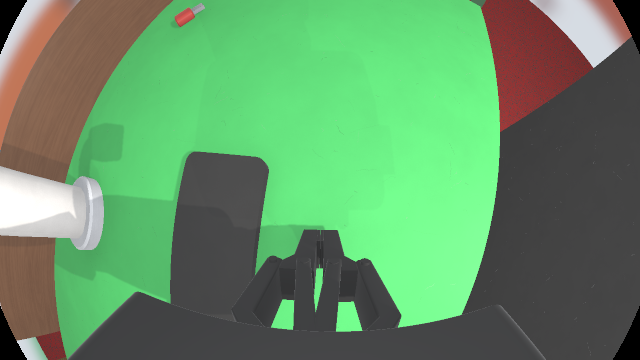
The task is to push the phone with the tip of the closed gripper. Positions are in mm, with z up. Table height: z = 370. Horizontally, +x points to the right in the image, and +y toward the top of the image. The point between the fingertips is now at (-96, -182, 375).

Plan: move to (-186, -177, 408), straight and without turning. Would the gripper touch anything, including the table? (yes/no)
no
